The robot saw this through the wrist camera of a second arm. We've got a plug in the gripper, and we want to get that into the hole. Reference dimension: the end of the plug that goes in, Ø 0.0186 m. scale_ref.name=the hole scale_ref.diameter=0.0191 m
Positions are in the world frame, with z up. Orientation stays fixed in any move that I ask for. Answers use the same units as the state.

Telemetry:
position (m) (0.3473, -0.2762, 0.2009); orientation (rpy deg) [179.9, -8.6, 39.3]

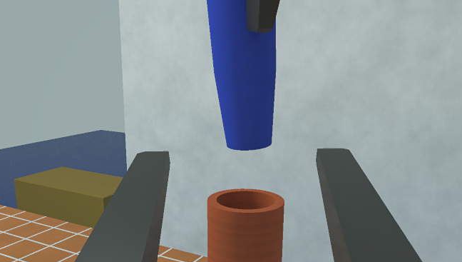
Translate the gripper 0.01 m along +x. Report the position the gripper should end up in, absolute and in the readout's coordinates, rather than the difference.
(0.3573, -0.2762, 0.2009)

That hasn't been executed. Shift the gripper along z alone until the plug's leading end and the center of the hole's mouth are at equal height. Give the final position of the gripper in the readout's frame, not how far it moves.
(0.3473, -0.2762, 0.1828)
